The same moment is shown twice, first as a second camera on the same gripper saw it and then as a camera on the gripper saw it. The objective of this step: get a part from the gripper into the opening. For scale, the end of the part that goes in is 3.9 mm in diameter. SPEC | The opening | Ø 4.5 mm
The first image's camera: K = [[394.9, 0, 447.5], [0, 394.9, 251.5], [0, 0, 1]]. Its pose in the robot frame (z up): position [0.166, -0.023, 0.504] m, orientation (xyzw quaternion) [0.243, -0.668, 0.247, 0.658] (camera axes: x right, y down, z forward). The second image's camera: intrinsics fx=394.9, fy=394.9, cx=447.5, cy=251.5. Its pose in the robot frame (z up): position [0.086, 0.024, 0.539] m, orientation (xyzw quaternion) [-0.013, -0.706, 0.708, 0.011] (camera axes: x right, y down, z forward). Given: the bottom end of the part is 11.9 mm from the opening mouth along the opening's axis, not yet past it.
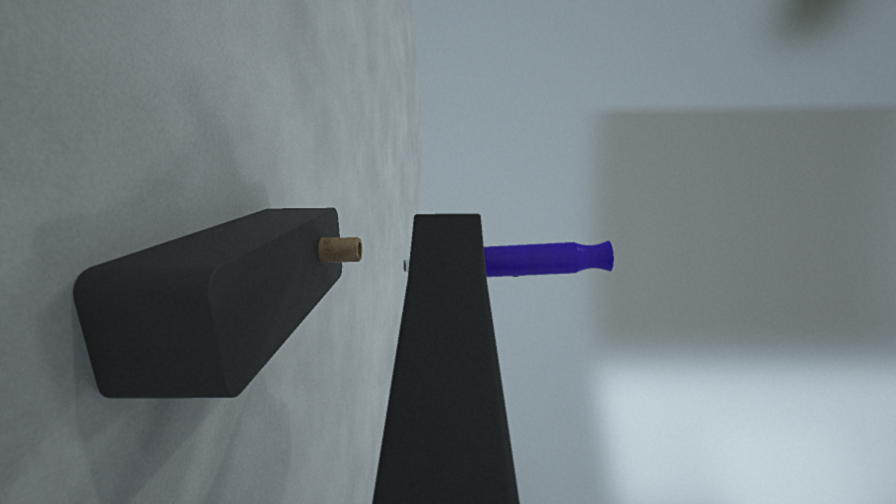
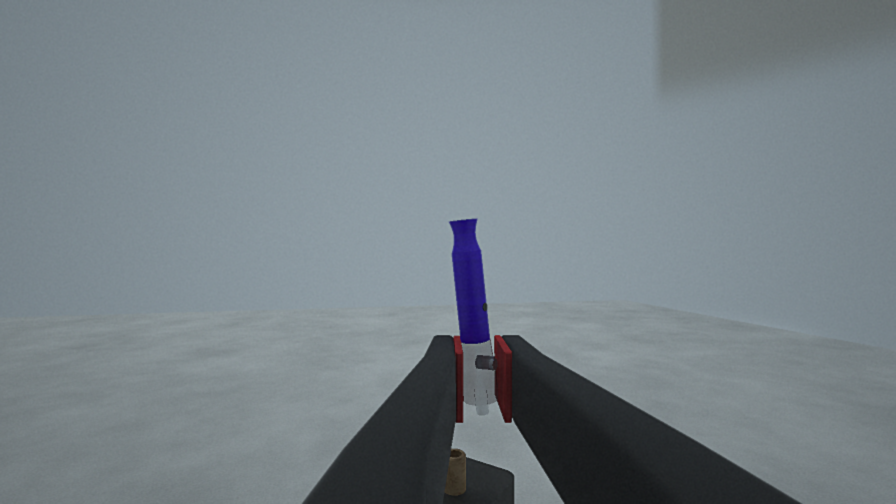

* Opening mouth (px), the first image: (359, 249)
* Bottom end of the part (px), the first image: (404, 265)
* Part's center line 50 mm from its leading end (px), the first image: (573, 257)
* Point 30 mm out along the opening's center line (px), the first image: (464, 248)
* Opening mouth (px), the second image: (454, 453)
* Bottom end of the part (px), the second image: (482, 412)
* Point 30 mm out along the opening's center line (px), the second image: (453, 355)
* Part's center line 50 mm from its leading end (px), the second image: (466, 252)
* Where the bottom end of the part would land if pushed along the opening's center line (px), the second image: (482, 451)
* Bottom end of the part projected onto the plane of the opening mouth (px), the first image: (365, 266)
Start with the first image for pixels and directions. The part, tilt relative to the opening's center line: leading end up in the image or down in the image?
Down
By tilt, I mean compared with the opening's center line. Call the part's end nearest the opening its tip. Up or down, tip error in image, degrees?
Down 2°
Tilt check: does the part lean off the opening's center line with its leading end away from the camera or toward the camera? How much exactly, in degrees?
Away, 6°
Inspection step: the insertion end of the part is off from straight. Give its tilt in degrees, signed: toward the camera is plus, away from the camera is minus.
-6°
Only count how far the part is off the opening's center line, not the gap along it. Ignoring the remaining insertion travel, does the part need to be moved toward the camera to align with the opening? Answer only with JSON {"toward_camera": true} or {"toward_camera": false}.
{"toward_camera": true}
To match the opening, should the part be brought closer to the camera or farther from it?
Closer
